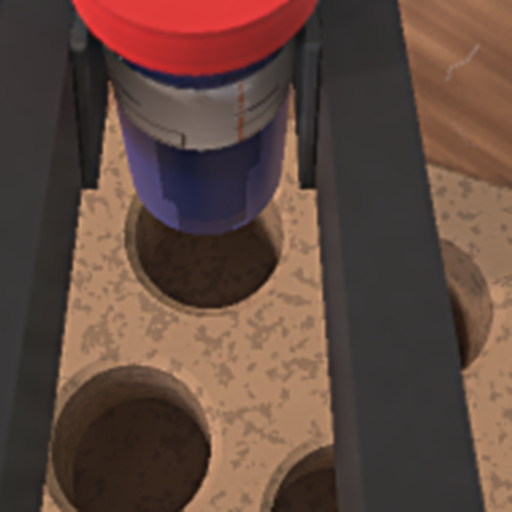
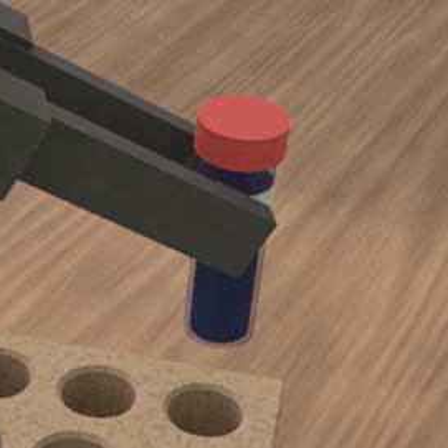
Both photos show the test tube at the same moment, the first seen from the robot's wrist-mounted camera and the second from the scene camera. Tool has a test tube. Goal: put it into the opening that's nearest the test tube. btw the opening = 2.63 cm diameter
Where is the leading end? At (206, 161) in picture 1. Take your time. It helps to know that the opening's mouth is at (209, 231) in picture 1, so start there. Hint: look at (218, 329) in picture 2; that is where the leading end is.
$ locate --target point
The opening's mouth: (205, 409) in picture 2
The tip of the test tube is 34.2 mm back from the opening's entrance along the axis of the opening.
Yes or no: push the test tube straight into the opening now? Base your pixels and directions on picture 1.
Yes. It's lined up and straight, so guide it straight in.
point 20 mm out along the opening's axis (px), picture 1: (207, 196)
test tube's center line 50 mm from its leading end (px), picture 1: (199, 24)
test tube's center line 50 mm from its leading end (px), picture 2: (234, 199)
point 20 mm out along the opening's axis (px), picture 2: (211, 363)
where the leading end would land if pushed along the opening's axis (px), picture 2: (208, 409)
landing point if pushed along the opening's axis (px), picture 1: (209, 226)
